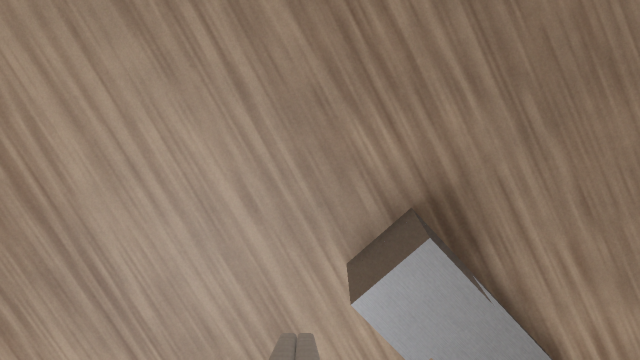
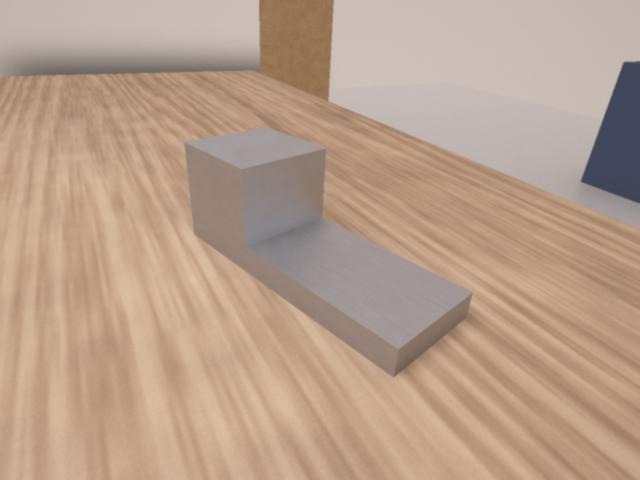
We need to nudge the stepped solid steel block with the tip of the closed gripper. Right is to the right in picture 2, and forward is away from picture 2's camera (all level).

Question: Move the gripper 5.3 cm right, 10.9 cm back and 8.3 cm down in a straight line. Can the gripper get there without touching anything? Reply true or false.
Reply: true
